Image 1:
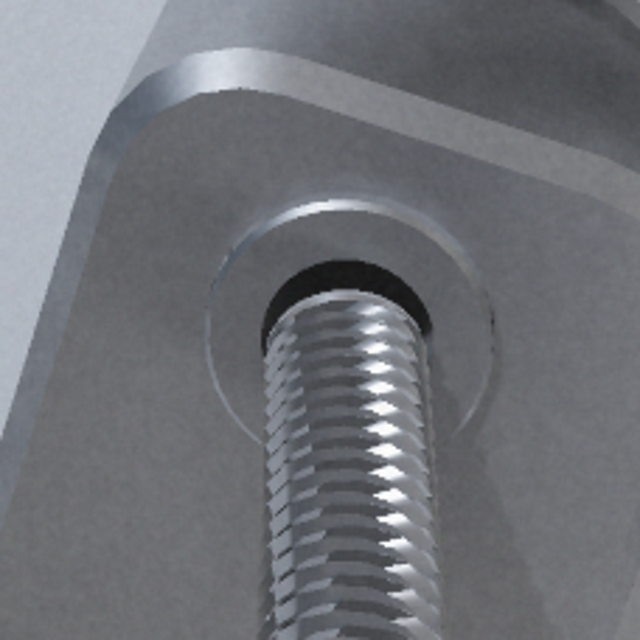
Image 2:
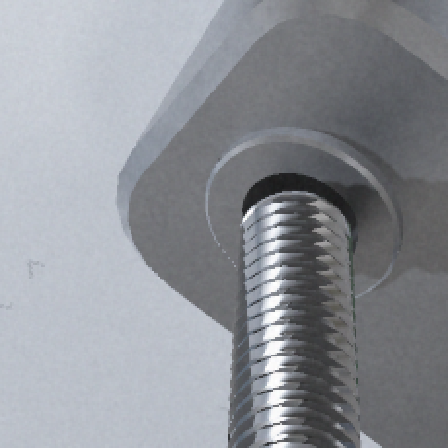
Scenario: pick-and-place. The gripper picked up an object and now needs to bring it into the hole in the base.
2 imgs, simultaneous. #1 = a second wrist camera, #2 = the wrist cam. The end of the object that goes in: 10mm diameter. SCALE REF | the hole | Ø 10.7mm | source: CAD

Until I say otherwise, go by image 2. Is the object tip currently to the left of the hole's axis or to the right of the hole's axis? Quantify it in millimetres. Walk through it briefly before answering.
Tip at (294, 234), hole at (299, 223)
Gap along the axis ≈ 1.4 mm
Pushed straight in, it lands at (298, 223)
Its miss has a component of 1.1 px to the left
Scale that way ≈ 11.49 px/mm
Offset = 1.1 / 11.49 = 0.1 mm
Answer: Left, 0.1 mm
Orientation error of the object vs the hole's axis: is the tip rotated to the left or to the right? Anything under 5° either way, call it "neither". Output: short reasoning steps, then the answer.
Tip at (294, 234)
20 mm back along its center line: (294, 417)
If it were straight, that would be at (221, 408)
The difference has a component of 70.4 px to the right
At about 13.56 px/mm, that's 70.4 / 13.56 = 5.2 mm
Its back end leans asin(5.2 / 20) = 15° that way, so its tip points to the left
Answer: Left
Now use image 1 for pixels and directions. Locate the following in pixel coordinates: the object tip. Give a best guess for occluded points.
(345, 351)
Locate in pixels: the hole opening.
(347, 342)
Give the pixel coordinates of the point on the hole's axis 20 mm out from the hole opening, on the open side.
(323, 516)
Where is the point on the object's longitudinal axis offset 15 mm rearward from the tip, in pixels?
(349, 542)
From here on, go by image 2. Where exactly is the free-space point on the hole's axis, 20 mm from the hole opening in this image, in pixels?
(228, 394)
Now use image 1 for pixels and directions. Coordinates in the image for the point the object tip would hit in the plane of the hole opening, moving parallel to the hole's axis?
(346, 341)
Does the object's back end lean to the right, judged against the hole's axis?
Yes
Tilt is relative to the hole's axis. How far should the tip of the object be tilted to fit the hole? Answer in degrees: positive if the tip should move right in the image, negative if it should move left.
+6°
